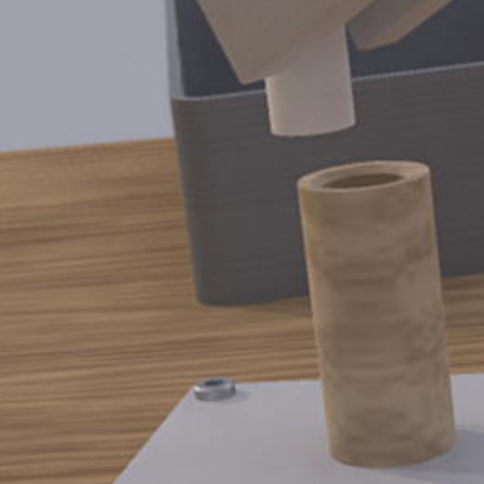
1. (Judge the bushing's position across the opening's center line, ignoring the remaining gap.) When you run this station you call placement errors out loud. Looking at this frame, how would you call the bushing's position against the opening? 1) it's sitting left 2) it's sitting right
1
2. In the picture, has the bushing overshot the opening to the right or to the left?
It has overshot to the left.
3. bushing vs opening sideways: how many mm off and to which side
5.8 mm, left
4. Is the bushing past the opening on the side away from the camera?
No
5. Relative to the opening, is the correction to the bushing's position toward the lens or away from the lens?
Away from the lens
